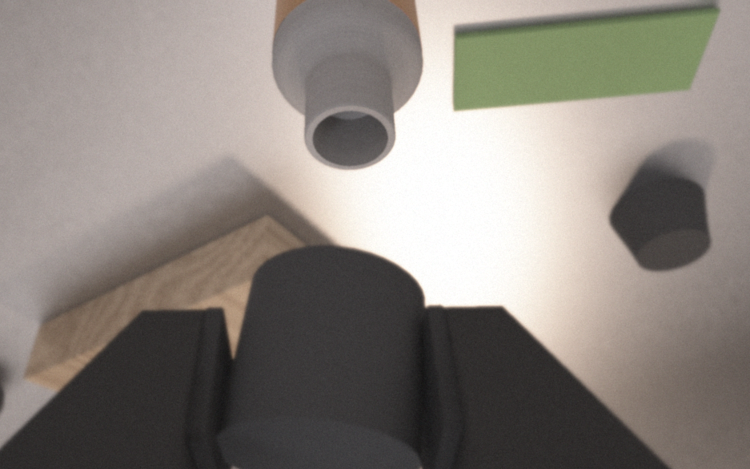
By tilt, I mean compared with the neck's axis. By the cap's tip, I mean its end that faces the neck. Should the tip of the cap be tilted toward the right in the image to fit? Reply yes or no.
no

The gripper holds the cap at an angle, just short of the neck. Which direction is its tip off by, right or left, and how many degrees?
Right, 7 degrees

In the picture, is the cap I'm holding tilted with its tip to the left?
No

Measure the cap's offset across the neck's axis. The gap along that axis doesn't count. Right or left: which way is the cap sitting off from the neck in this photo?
left

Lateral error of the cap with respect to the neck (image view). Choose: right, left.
Left

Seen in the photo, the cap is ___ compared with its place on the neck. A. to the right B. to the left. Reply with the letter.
B

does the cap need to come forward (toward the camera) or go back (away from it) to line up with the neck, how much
back, 8.3 mm
